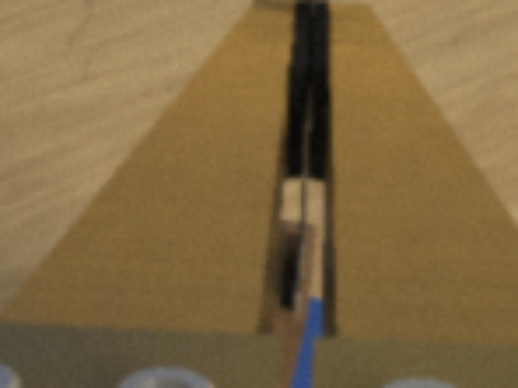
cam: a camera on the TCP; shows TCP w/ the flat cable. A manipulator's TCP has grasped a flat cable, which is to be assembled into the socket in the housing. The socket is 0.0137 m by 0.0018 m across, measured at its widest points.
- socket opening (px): (291, 268)
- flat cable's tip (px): (299, 280)
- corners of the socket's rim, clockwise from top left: (290, 230), (303, 232), (293, 309), (280, 307)
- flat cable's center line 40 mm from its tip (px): (311, 27)
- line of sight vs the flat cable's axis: 44 deg
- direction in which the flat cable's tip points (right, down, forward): [-0.05, 0.80, 0.60]

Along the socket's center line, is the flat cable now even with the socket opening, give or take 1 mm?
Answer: yes
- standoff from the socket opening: 0 mm
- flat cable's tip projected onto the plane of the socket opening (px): (299, 281)
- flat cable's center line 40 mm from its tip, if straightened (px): (357, 36)

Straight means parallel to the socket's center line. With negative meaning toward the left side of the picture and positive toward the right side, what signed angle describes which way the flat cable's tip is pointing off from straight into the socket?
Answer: +8°

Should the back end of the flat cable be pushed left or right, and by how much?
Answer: Right, 8°

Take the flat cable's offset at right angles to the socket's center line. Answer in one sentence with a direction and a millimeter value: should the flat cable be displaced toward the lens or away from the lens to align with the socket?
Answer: It should be displaced 2 mm away from the lens.

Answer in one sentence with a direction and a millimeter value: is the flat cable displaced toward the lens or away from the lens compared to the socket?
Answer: It is displaced 2 mm toward the lens.
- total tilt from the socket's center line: 8 deg
